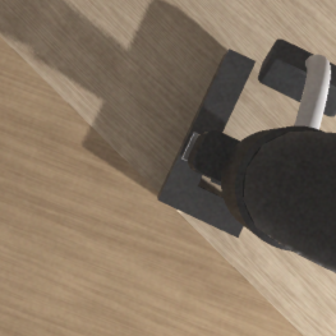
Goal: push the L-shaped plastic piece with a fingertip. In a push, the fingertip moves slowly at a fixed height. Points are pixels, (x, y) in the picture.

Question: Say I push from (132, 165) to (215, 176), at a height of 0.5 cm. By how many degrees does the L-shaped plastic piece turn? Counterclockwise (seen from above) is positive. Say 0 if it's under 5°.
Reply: 33
